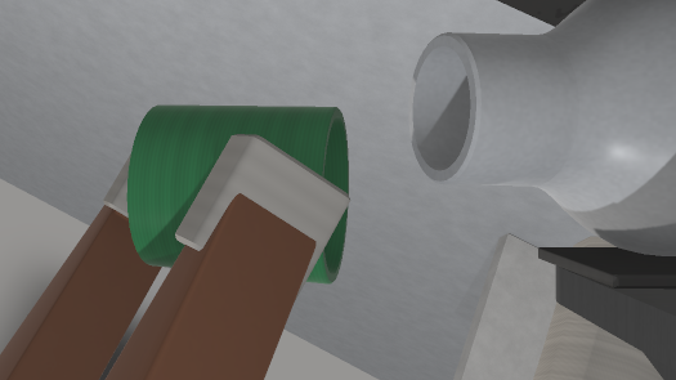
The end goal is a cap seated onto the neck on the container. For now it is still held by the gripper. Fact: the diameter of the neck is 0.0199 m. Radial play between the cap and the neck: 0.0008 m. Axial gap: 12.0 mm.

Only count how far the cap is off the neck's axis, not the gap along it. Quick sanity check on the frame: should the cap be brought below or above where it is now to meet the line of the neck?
Above

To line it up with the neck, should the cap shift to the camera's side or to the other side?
the camera's side

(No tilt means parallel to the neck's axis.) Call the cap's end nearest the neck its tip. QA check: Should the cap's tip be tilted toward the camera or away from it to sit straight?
The tip should be tilted 27° away from the camera.

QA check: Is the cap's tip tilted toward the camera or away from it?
The tip is tilted 27° toward the camera.

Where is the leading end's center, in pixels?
(336, 194)

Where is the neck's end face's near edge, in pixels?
(478, 104)

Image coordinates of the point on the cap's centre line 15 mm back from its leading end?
(229, 188)

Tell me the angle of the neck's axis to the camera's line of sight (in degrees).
65 degrees

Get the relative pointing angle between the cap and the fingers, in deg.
67 degrees

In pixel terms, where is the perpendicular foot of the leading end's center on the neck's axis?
(349, 106)

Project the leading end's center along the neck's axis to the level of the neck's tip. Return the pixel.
(423, 196)
